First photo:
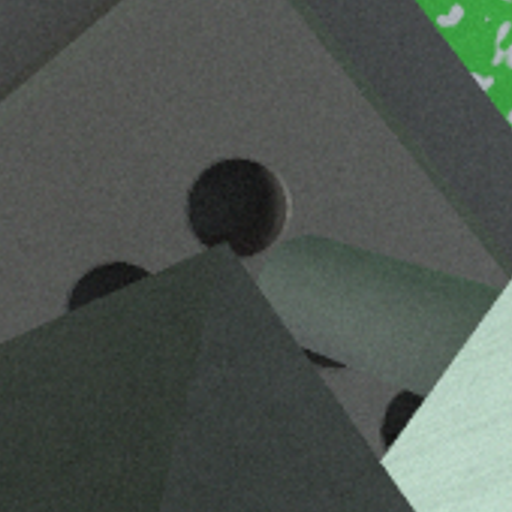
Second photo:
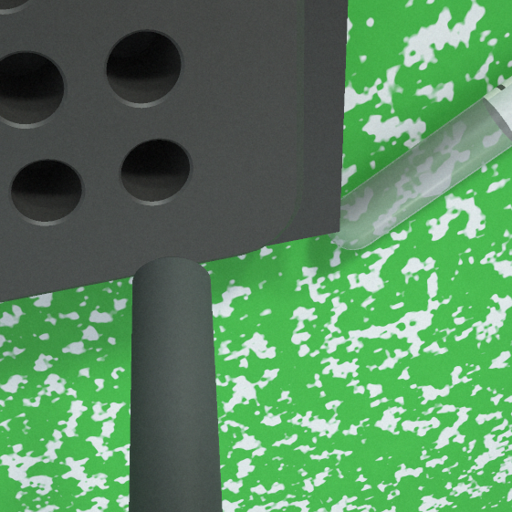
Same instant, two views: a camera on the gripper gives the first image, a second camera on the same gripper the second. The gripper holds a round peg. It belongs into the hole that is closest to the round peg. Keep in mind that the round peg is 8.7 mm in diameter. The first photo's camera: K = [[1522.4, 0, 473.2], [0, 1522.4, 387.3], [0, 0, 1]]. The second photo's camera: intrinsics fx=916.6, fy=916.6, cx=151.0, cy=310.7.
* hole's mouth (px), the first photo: (238, 209)
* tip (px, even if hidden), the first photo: (302, 288)
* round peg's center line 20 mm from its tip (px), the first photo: (443, 337)
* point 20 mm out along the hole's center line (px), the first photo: (279, 240)
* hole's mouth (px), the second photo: (156, 172)
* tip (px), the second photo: (171, 278)
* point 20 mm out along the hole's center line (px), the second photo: (188, 258)
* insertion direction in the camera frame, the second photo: [-0.18, -0.61, 0.77]
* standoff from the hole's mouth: 25 mm
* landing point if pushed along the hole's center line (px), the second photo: (133, 168)
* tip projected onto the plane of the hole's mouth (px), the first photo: (248, 241)

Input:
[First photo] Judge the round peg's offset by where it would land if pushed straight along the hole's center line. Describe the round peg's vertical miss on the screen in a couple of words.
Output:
Too far down

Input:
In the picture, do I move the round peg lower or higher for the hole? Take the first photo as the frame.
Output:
Move it higher in the picture.

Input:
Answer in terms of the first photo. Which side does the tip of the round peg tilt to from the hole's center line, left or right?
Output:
left

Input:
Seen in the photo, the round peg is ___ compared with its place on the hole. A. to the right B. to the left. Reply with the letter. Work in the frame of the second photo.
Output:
B

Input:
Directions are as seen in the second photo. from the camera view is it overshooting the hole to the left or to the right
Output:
to the left
